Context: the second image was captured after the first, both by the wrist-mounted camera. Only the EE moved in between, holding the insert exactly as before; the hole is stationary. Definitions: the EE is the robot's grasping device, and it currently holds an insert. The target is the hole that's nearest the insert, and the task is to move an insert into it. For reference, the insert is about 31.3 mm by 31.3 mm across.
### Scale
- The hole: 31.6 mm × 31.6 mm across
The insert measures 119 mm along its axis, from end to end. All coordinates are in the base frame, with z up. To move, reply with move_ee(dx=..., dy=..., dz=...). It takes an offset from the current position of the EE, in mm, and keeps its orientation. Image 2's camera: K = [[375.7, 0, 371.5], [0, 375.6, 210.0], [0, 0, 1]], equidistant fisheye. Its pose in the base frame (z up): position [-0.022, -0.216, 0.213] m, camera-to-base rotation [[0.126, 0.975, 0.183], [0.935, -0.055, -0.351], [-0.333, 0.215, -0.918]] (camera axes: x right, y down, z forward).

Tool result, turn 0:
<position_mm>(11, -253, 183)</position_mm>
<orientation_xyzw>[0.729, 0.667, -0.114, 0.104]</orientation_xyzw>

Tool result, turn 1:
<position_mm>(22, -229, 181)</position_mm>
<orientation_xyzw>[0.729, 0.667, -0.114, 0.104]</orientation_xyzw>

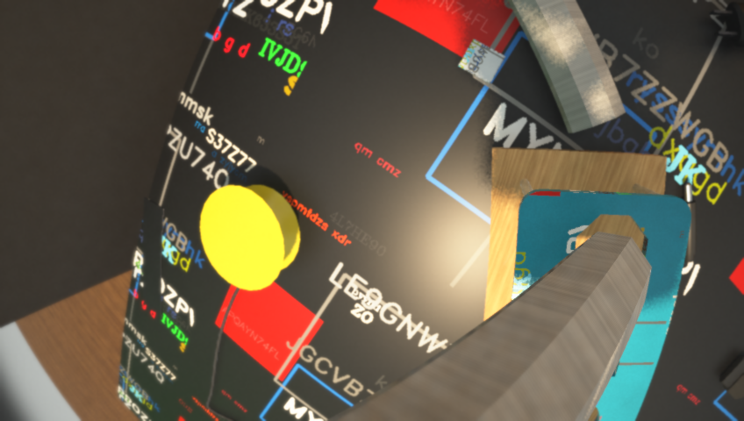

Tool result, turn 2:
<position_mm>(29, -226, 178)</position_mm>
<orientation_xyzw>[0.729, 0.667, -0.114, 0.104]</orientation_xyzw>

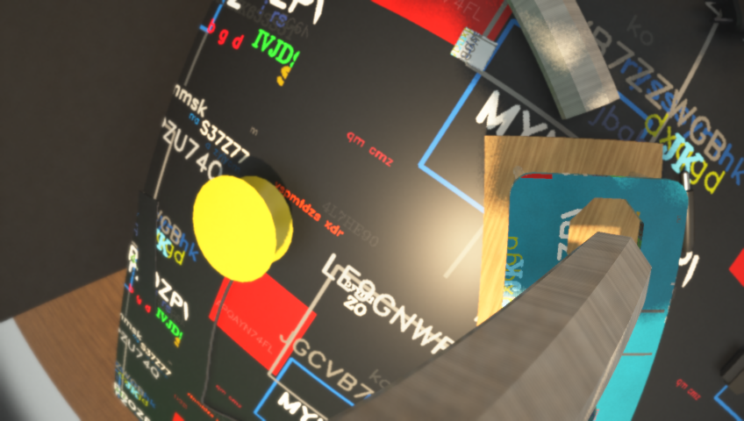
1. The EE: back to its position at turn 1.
move_ee(dx=-7, dy=-3, dz=3)

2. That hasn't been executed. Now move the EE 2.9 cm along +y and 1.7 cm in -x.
move_ee(dx=-17, dy=29, dz=0)
